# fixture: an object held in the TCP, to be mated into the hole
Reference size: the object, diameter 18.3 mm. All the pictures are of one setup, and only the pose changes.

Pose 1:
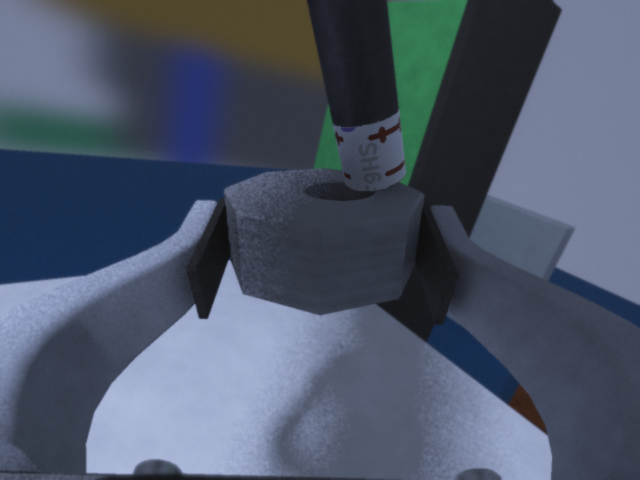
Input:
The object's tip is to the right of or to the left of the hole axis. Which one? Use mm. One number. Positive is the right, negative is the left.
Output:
11

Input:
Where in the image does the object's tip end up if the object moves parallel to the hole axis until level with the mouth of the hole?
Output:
(374, 186)

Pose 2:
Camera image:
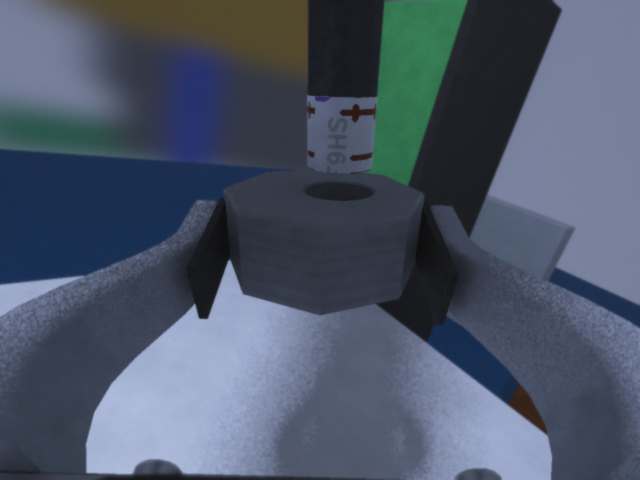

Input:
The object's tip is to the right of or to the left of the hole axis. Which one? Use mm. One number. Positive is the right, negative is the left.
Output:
0

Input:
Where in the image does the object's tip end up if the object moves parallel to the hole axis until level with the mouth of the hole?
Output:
(338, 189)

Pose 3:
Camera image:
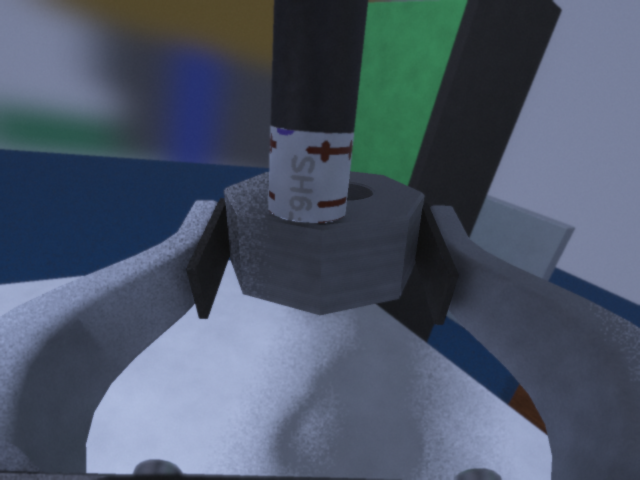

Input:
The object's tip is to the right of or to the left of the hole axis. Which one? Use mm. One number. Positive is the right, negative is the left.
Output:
-8

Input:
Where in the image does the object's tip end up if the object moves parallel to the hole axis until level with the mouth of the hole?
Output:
(307, 214)

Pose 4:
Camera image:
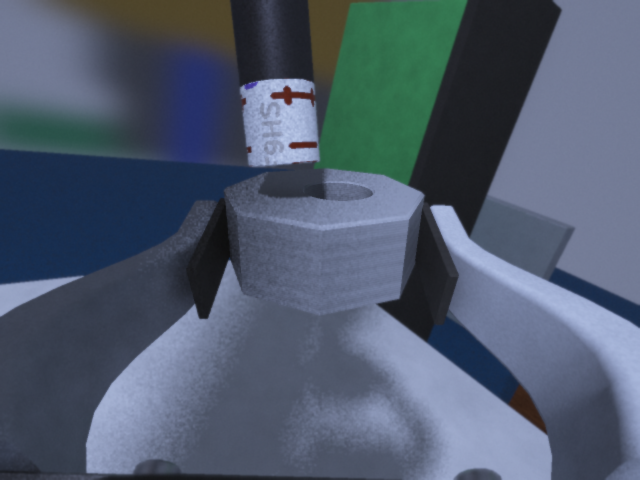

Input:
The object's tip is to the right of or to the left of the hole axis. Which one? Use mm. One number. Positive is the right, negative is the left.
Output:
-15

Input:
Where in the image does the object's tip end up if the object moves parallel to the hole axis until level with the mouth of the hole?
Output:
(285, 198)

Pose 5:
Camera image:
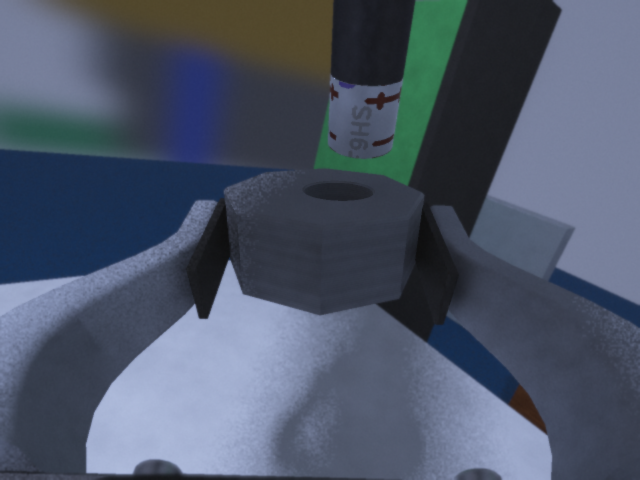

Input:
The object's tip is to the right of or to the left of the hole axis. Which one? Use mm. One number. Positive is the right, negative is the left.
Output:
5

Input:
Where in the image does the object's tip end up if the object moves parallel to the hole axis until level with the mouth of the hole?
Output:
(357, 187)

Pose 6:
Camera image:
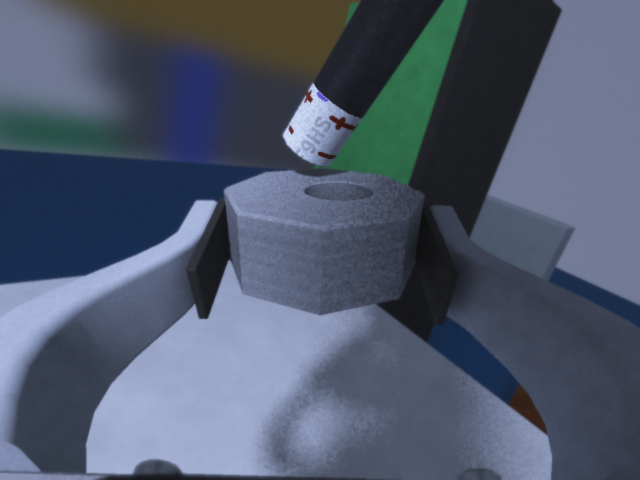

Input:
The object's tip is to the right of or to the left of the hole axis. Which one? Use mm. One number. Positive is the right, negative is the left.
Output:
-10

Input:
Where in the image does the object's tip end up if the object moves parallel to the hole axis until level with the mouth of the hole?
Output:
(306, 173)

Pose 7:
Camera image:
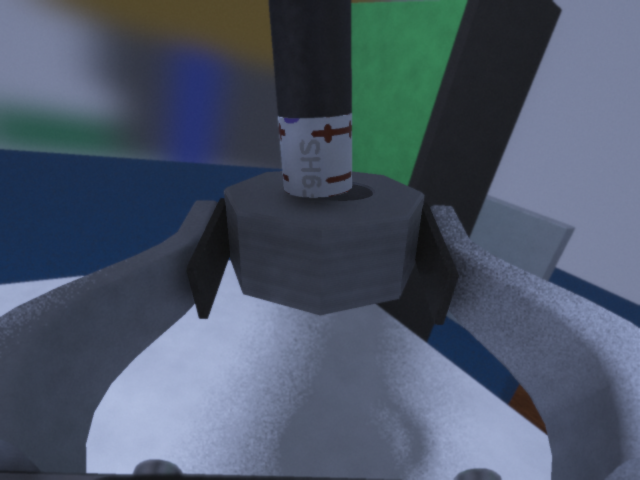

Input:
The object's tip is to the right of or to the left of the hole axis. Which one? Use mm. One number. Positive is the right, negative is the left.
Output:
-6

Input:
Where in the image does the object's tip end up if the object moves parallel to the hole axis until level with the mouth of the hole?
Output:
(317, 197)
